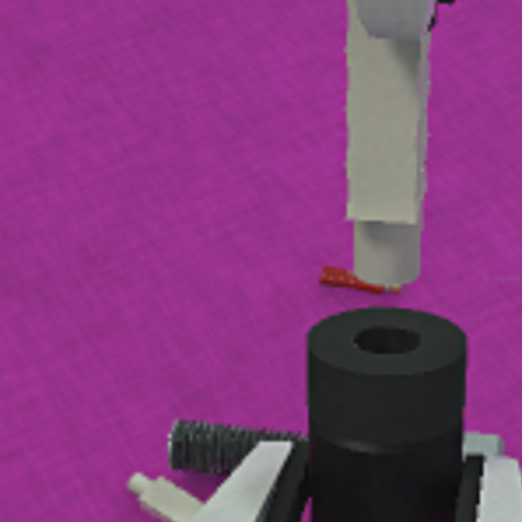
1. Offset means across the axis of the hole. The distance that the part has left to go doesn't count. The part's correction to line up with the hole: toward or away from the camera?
Away

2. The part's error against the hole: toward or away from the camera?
Toward
